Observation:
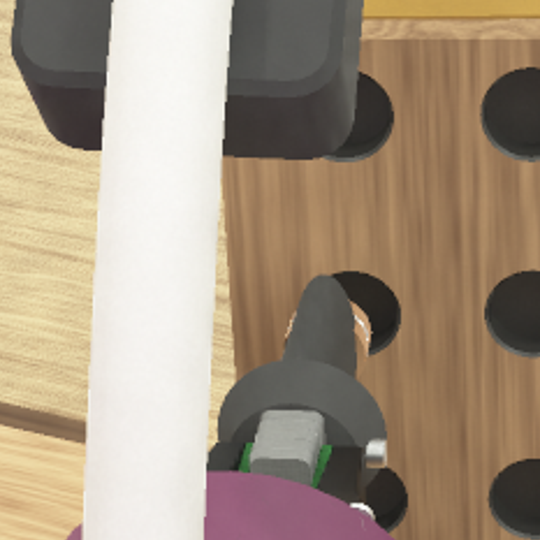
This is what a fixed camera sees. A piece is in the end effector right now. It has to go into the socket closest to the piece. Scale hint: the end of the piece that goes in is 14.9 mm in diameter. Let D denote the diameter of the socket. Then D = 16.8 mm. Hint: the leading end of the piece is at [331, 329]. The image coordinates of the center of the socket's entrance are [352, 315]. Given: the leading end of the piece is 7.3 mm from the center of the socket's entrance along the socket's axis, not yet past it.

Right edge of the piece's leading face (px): [369, 337]
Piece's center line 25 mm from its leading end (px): [312, 395]
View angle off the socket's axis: 27 degrees
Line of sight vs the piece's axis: 28 degrees
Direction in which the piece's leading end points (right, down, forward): [0.07, -0.45, 0.89]
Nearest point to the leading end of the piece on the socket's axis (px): [349, 333]
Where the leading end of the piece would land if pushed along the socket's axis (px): [334, 311]
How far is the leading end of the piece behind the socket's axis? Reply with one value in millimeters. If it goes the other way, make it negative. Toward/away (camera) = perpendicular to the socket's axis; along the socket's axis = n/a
0
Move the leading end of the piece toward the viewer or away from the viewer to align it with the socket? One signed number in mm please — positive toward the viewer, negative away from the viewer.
0
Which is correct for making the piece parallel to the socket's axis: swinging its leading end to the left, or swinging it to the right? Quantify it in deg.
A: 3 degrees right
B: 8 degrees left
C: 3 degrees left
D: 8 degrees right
C
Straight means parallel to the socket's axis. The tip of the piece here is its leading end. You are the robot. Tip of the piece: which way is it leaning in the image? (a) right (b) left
a
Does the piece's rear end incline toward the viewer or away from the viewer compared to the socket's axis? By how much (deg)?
0 degrees
